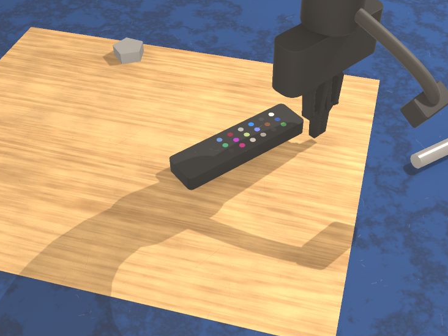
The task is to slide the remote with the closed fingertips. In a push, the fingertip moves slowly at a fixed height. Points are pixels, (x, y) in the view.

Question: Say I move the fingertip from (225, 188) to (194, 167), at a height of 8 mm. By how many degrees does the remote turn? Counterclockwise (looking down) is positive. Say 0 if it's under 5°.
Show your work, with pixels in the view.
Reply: In the view, it goes mostly left.
The center of mass is at (238, 144).
The push's line passes below the center of mass.
Pushing left, below the center of mass, turns it clockwise.
Answer: -16
